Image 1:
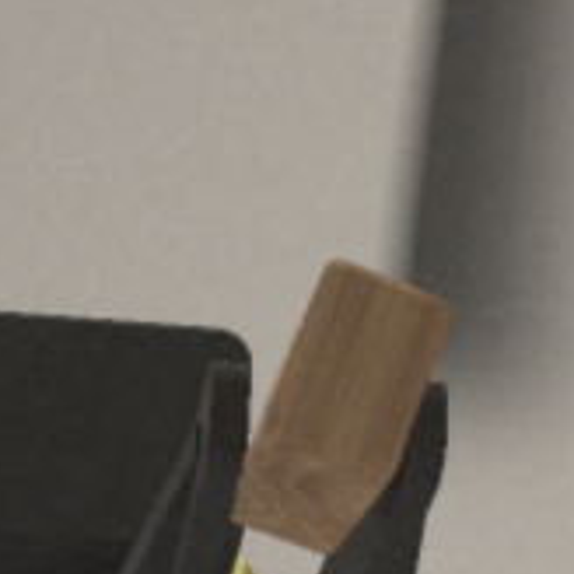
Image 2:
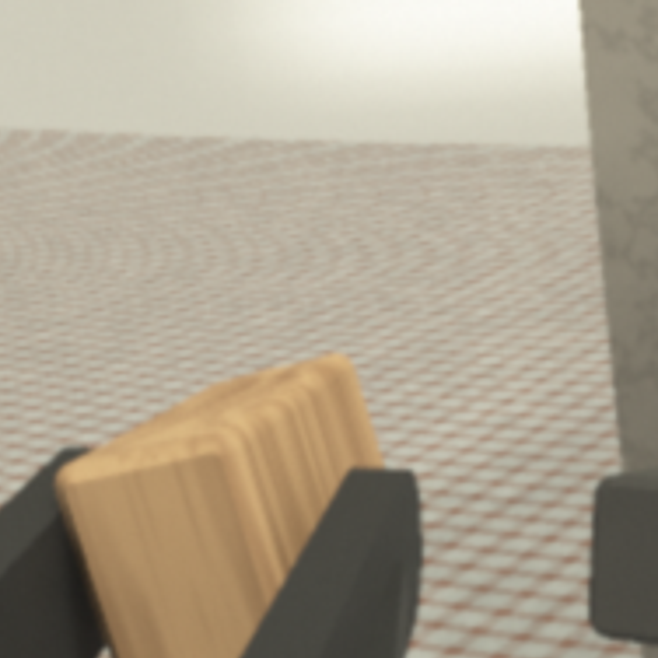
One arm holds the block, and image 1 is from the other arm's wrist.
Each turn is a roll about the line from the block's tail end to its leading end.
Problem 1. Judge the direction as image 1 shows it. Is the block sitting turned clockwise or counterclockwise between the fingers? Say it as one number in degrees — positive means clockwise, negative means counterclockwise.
17
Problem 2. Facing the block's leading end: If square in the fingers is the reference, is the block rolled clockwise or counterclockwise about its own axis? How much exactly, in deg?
17° clockwise
